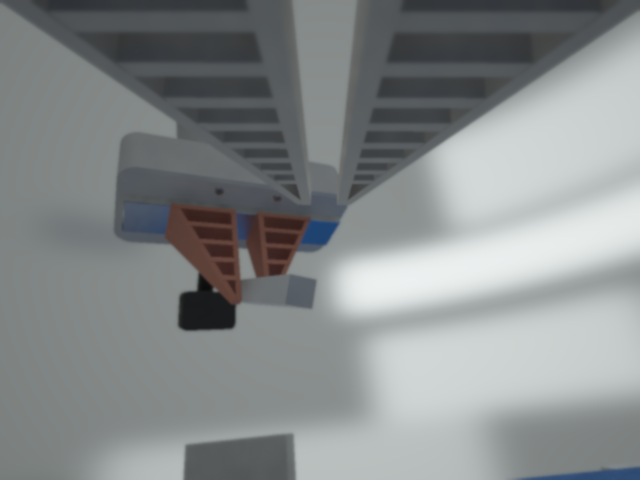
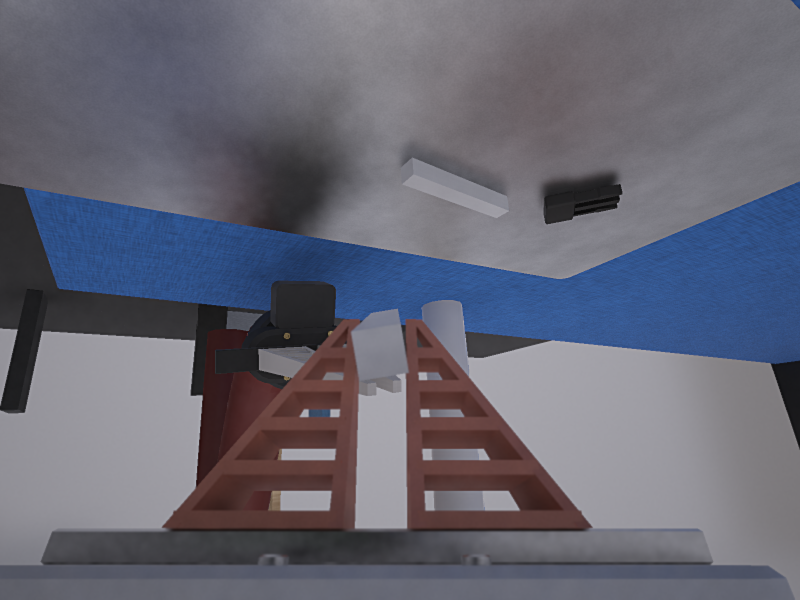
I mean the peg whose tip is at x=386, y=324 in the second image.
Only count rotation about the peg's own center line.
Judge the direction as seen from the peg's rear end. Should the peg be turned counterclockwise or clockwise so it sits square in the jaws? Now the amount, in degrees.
9° clockwise
